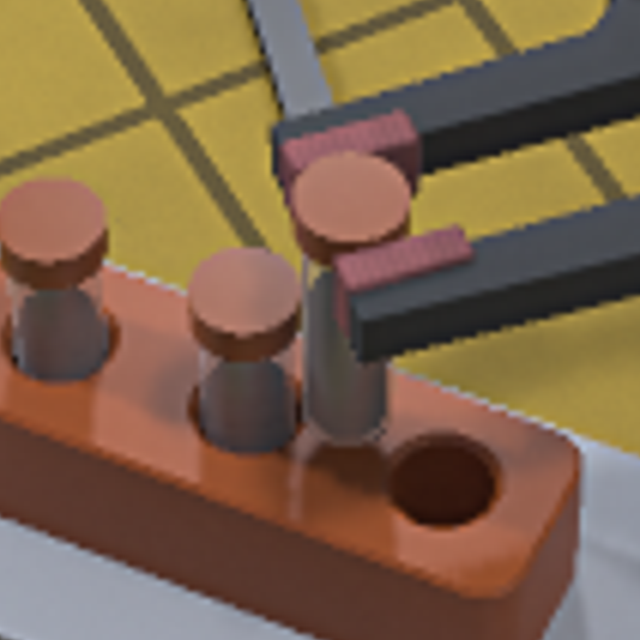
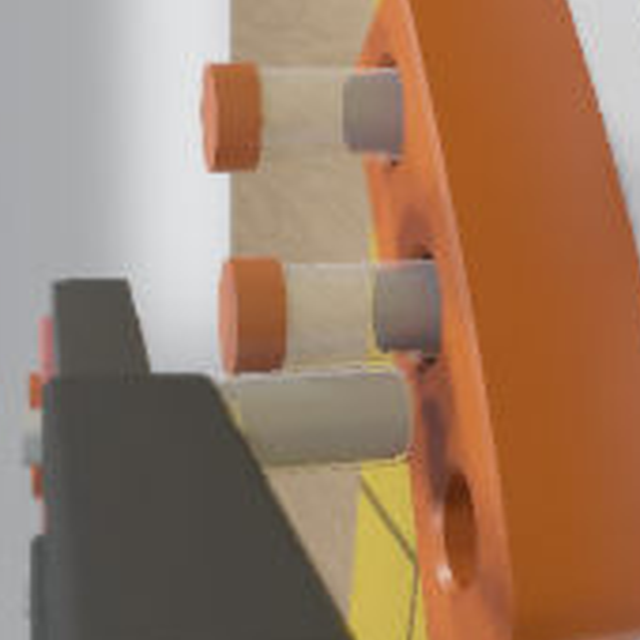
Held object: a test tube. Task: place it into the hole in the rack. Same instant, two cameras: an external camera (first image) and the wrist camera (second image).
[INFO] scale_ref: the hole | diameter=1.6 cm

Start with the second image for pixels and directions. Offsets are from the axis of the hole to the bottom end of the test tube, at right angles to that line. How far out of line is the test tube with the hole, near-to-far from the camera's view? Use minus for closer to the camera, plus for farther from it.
+2.5 mm
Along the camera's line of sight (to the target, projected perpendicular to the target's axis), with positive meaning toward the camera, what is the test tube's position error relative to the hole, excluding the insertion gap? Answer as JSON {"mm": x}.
{"mm": -2.5}
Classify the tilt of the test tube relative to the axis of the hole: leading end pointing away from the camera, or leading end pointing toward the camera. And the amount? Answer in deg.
0°
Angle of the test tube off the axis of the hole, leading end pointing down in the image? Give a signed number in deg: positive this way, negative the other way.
-1
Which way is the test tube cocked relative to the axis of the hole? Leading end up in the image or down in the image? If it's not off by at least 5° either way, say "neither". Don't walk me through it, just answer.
neither
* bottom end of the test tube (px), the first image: (347, 414)
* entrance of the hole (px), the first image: (442, 480)
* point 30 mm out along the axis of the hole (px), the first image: (445, 355)
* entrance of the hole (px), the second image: (452, 531)
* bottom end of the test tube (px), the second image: (404, 413)
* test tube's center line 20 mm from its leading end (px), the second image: (259, 424)
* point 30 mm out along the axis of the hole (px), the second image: (231, 548)
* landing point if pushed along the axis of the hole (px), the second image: (440, 410)
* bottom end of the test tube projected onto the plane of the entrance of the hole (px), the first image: (347, 435)
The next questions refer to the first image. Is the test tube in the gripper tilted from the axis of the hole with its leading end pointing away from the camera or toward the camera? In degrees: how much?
0°
